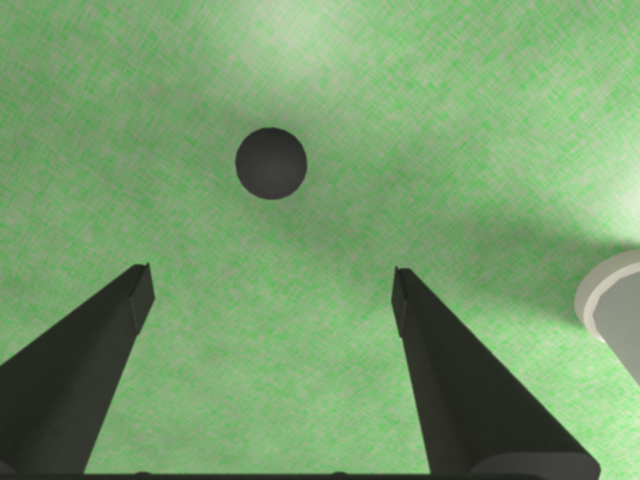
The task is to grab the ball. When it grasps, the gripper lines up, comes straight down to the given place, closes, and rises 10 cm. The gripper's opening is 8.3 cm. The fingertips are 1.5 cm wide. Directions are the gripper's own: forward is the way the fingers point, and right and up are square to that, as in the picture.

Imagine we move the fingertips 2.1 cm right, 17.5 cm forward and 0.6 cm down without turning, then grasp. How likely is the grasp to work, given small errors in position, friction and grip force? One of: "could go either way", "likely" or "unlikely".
unlikely

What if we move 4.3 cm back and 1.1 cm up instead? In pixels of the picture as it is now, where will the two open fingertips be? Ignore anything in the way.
(100, 343) and (421, 346)

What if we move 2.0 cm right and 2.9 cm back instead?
(194, 338) and (473, 341)

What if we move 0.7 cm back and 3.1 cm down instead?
(159, 363) and (386, 364)
